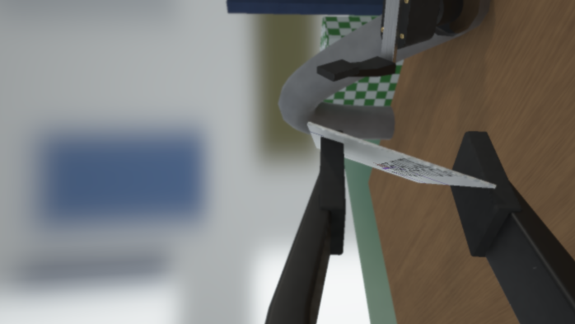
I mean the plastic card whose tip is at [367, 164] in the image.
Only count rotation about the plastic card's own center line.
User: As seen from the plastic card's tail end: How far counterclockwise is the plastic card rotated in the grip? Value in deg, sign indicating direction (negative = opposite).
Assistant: -18

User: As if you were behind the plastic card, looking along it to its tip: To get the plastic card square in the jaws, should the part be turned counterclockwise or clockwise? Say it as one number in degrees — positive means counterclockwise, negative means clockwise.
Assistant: 18

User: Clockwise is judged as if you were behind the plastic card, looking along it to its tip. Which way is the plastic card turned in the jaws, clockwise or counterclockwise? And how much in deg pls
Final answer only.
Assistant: Clockwise, 18°

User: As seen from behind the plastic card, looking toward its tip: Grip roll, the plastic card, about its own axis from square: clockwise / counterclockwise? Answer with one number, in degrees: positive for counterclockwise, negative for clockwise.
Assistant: -18
